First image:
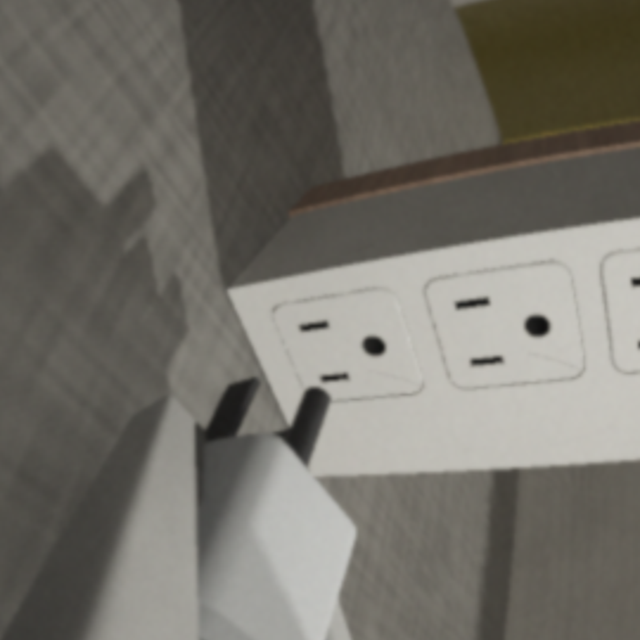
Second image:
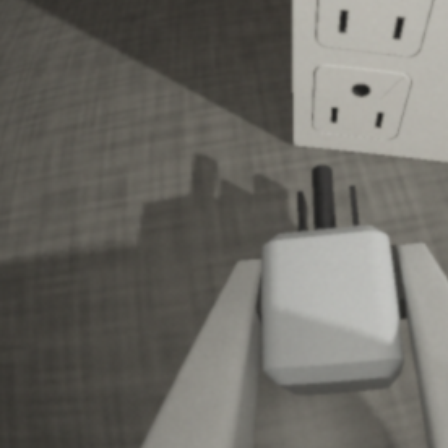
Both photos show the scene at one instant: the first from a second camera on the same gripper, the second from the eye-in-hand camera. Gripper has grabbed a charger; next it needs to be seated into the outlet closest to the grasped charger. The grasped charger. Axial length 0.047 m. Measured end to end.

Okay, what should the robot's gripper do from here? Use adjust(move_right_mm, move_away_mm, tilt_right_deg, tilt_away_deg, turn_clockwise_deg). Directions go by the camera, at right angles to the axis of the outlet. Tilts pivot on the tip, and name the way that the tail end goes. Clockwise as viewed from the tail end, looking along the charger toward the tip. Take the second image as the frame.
adjust(6.6, -0.3, -8, 0, 9)
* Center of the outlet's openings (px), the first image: [347, 349]
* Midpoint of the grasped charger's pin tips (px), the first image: [289, 401]
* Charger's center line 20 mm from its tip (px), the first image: [250, 497]
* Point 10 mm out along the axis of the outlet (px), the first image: [332, 378]
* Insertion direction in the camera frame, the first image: [0.37, -0.59, 0.71]
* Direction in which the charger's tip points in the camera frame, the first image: [0.31, -0.70, 0.64]
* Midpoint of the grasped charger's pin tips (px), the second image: [324, 183]
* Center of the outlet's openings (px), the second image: [358, 105]
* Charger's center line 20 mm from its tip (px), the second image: [329, 260]
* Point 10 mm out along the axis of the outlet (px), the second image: [356, 133]
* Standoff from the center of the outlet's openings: 26 mm
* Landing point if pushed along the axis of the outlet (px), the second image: [334, 103]
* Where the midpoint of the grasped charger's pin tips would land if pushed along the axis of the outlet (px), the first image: [334, 322]
